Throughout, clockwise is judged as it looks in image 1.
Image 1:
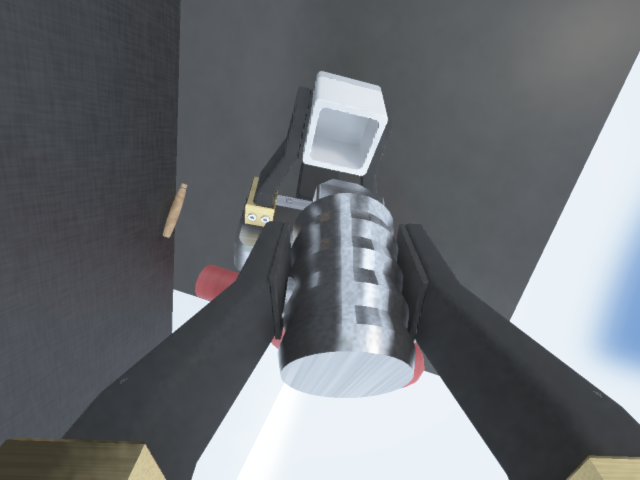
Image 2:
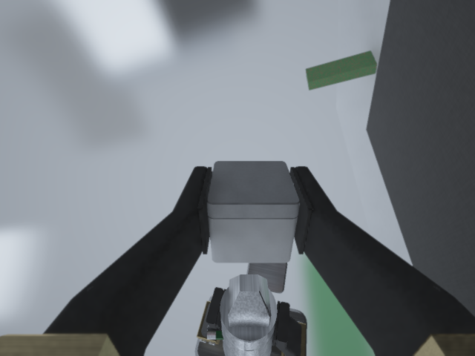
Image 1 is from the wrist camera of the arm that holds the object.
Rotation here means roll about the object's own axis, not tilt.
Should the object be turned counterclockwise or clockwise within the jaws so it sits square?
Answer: counterclockwise
